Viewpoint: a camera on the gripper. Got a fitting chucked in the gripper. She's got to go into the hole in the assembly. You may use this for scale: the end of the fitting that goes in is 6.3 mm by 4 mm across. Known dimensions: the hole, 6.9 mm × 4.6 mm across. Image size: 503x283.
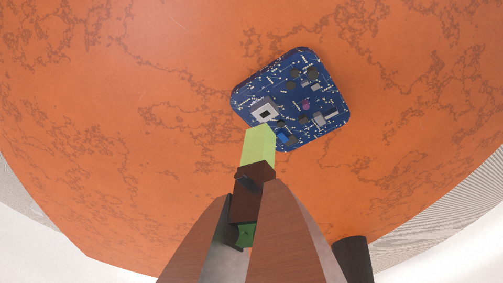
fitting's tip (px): [262, 123]
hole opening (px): [265, 114]
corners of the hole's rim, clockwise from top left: [259, 114], [267, 109], [270, 114], [263, 118]
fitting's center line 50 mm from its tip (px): [253, 193]
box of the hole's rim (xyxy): [259, 109, 270, 118]
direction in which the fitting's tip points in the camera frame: [0.11, -0.76, 0.64]
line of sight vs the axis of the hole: 39°
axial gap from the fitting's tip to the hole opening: 14.3 mm
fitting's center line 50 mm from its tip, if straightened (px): [262, 190]
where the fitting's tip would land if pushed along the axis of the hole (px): [262, 110]

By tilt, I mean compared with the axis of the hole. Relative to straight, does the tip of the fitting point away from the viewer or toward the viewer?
toward

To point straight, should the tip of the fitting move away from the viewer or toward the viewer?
away

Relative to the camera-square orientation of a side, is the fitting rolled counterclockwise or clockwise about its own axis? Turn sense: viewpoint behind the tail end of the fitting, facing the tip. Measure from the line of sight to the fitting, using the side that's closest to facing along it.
counterclockwise

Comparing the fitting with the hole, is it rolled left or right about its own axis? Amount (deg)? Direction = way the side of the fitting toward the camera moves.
Can't tell exactly from this view: somewhere between 21° left and 13° right. A closer look or another angle would help.

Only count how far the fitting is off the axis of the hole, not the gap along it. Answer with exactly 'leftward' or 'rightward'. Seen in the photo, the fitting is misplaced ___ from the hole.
leftward

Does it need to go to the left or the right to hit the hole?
right

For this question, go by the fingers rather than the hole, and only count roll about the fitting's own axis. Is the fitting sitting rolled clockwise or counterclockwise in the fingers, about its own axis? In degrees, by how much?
Can't tell exactly from this view: probably between 5° clockwise and 29° counterclockwise. A closer look or another angle would help.

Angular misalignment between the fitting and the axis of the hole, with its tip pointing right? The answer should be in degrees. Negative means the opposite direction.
+5

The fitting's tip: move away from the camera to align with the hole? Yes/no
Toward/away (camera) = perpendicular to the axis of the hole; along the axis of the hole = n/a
yes

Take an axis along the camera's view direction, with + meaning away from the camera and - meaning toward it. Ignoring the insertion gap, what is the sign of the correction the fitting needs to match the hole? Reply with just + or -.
+
